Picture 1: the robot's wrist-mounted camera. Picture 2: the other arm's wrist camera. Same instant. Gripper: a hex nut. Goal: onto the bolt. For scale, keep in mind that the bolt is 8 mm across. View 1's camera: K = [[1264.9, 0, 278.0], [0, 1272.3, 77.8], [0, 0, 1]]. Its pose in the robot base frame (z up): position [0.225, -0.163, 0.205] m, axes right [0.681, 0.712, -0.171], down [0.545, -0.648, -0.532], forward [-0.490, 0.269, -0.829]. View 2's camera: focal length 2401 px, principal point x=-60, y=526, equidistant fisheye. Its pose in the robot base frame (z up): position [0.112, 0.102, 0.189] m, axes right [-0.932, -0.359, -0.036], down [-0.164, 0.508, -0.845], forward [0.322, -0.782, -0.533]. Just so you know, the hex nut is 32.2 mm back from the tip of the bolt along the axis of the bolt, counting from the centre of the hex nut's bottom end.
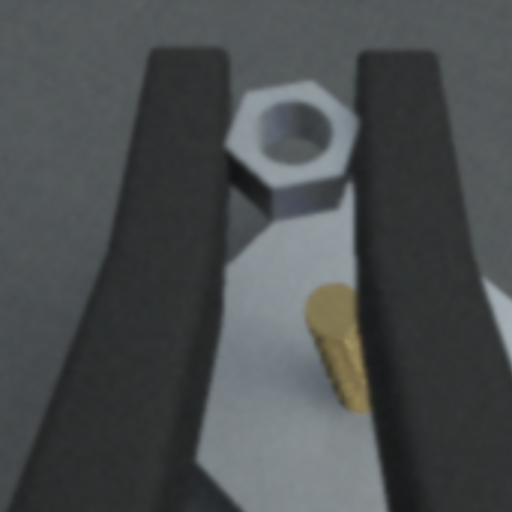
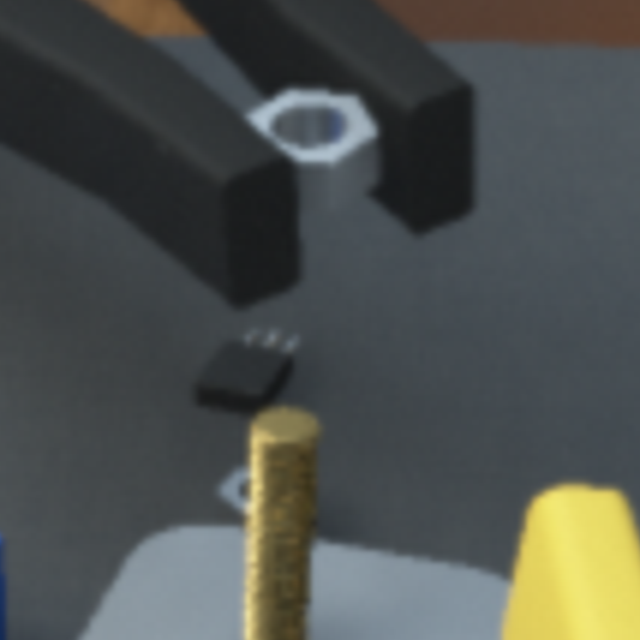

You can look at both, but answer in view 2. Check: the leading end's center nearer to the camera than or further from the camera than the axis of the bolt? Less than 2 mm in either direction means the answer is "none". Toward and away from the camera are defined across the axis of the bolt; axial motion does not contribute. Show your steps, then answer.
View 2: leading end at x=312, y=178, bolt at x=285, y=423
View 1: leading end at x=292, y=169, bolt at x=333, y=309
Let g be the gap along the axis, d the offset away from view 2's camera, and s the offset to the right in view 2
s ≈ 1.9 mm
In view 2 it looks 26.6 mm out along the axis: 0.87 g + 0.5 d = 26.6
In view 1 it looks 15.7 mm out along the axis: 0.4 g - 0.58 d + 0.71 s = 15.7
Solving: g = 32.1 mm, d = -2.6 mm
Answer: Nearer
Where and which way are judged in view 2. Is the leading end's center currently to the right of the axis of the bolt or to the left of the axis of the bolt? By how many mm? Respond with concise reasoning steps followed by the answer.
Leading end at x=312, y=178, bolt at x=285, y=423
Gap along the axis ≈ 32.2 mm
Pushed straight on, it lands at x=301, y=435
Its miss has a component of 16.5 px to the right
Scale that way ≈ 8.69 px/mm
Offset = 16.5 / 8.69 = 1.9 mm
Answer: Right, 1.9 mm
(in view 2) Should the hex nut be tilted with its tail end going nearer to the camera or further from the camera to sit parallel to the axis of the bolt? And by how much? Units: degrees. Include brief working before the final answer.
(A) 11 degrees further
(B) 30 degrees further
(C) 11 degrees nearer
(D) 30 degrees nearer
If it were straight, the hex nut would be seen about 66° from end-on
It's seen about 55° from end-on
Its tail end leans 66 - 55 = 11° nearer to the camera, so its leading end points further from the camera
Answer: A
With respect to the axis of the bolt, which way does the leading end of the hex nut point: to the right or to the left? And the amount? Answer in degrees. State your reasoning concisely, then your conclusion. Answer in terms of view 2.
Leading end at x=312, y=178
10 mm back along its center line: x=308, y=100
If it were straight, that would be at x=315, y=92
The difference has a component of 7.1 px to the left
At about 9.44 px/mm, that's 7.1 / 9.44 = 0.8 mm
Its tail end leans asin(0.8 / 10) = 5° that way, so its leading end points to the right
Answer: Right, 5 degrees
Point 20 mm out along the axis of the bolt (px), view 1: x=310, y=243
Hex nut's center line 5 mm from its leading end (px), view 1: x=292, y=142
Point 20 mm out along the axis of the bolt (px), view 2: x=292, y=267
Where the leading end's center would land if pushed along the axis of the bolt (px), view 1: x=332, y=285
